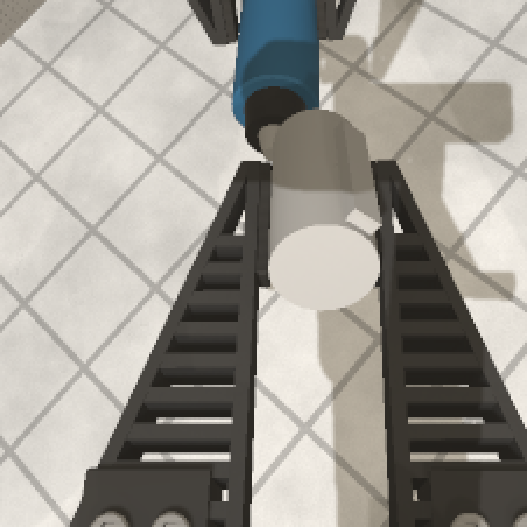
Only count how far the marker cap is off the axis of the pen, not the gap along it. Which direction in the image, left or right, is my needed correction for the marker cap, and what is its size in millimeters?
Left, 8 mm
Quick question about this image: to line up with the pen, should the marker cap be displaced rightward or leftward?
It should be displaced leftward.
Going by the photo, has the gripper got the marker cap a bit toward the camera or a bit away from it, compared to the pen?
A bit toward the camera, 5 mm.
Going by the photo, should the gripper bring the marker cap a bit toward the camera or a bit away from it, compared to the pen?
A bit away from the camera, 5 mm.
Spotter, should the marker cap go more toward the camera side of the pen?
No
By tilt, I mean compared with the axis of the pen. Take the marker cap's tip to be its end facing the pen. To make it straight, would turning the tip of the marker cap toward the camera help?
Yes
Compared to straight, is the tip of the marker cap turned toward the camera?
No
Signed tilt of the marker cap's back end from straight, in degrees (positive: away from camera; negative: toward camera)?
-17.6°
